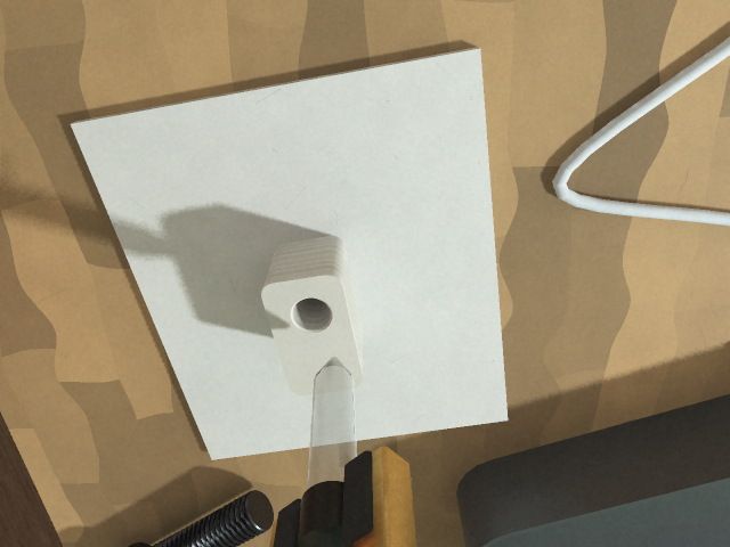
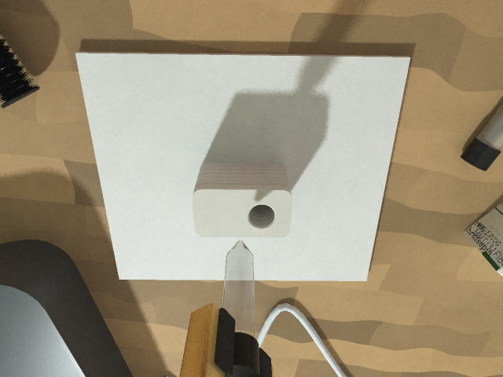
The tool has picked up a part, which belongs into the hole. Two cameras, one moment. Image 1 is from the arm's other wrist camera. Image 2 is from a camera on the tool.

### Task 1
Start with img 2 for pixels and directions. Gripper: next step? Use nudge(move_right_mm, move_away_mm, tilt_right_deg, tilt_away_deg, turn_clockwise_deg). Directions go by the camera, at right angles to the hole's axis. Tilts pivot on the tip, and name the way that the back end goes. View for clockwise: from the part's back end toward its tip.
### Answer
nudge(10.4, -6.2, 0, -2, 0)
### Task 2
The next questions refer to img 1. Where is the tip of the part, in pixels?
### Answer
[334, 360]
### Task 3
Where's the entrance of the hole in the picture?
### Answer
[311, 315]
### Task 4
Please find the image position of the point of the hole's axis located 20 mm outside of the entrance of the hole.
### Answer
[306, 350]
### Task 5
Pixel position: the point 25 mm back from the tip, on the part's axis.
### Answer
[333, 412]
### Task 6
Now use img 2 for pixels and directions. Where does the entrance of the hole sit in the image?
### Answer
[261, 216]
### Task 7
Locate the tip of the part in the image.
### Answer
[240, 242]
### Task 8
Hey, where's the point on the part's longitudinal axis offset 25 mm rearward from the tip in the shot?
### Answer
[239, 281]
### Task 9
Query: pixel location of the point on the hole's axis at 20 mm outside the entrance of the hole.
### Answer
[262, 240]
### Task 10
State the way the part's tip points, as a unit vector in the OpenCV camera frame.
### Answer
[-0.01, -0.50, 0.86]
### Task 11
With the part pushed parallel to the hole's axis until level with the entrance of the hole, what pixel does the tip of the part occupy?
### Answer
[240, 227]
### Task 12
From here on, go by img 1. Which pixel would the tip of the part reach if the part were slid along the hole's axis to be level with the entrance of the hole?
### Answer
[335, 337]
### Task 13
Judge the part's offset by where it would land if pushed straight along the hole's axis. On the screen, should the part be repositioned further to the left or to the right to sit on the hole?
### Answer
It should be repositioned further to the left.
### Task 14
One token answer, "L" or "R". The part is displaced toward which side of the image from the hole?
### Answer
R
